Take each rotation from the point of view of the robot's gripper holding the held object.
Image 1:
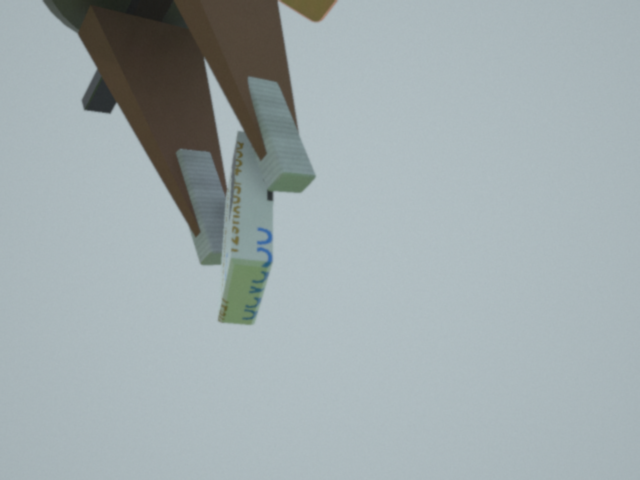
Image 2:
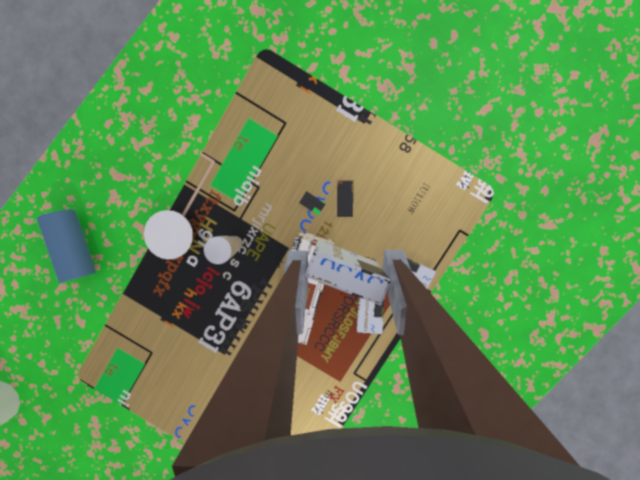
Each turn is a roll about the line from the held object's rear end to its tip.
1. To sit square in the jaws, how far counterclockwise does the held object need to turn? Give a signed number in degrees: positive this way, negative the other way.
21
